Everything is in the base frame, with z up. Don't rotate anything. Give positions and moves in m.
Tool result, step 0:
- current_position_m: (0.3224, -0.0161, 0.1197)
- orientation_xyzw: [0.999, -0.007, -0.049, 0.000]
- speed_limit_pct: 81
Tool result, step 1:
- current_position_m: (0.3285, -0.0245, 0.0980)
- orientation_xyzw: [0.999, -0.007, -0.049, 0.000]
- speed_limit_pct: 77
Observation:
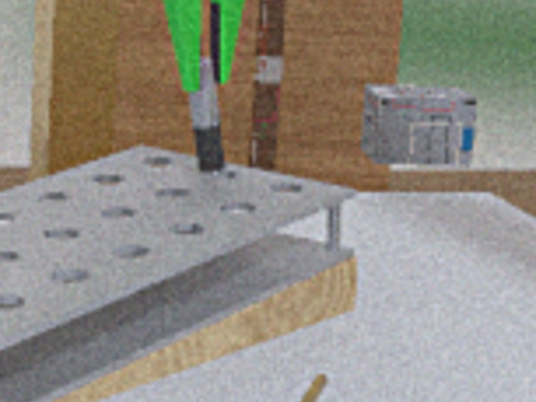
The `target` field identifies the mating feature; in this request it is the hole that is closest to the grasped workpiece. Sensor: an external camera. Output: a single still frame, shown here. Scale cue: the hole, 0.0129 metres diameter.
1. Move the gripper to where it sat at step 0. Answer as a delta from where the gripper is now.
(-0.0061, 0.0084, 0.0217)

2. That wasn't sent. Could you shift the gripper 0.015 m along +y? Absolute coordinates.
(0.3285, -0.0095, 0.0980)
